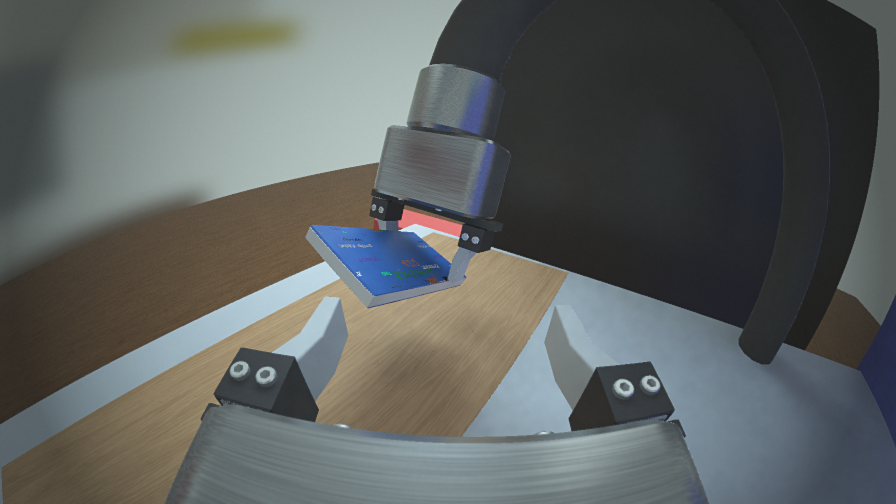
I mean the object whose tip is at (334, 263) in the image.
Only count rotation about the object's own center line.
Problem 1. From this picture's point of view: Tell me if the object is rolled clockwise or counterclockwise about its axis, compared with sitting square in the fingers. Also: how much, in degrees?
19° clockwise
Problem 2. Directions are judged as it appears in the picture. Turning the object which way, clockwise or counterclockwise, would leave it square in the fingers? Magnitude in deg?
19° counterclockwise
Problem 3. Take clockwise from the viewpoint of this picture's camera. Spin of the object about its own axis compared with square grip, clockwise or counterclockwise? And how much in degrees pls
19° clockwise
